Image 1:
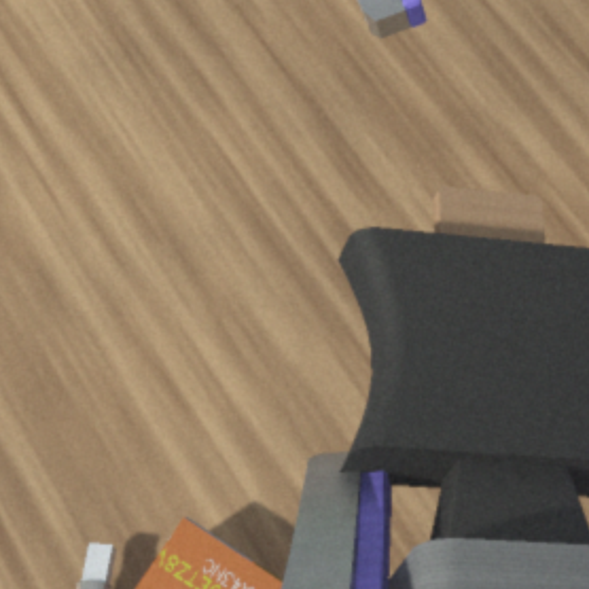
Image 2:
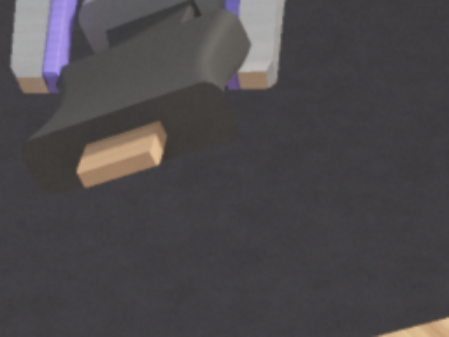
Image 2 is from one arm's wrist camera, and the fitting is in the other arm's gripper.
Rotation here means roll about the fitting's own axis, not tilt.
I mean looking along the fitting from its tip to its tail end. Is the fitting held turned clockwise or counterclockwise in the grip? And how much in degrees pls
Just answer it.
counterclockwise, 19°

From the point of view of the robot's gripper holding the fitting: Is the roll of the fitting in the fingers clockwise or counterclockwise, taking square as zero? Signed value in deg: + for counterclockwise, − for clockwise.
-19

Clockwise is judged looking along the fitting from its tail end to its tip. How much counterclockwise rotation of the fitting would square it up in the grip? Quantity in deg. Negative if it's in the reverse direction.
19
